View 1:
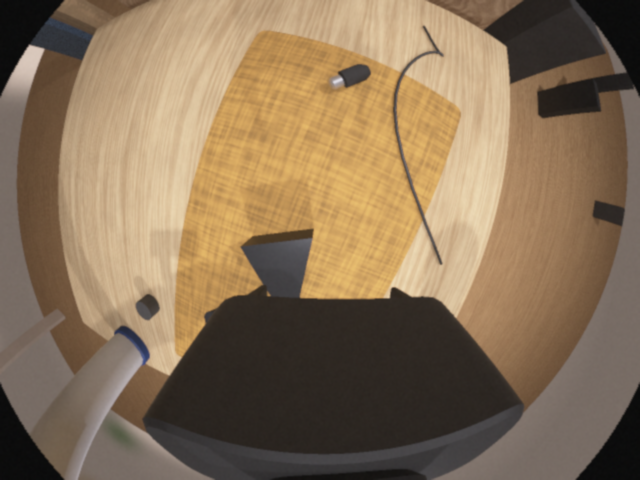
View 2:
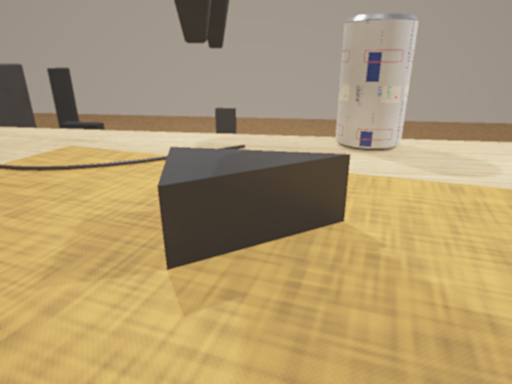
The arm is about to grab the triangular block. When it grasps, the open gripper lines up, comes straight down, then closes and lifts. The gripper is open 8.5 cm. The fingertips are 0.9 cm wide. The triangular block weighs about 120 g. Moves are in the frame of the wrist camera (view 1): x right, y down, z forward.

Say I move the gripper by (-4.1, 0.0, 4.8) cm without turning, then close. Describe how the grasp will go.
The fingers miss it, and close on air.

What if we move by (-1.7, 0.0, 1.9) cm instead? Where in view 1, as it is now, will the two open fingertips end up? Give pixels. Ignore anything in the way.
(251, 284) and (361, 287)

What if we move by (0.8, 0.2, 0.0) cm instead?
(279, 294) and (400, 294)

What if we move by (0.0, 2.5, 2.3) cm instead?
(275, 314) and (379, 315)

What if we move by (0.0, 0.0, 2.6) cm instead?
(274, 283) and (380, 284)

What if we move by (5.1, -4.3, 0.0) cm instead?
(342, 226) and (452, 231)

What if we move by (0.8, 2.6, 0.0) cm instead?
(279, 325) and (397, 325)

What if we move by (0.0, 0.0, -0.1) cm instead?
(266, 290) and (390, 292)

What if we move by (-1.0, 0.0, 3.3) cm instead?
(264, 281) and (366, 283)
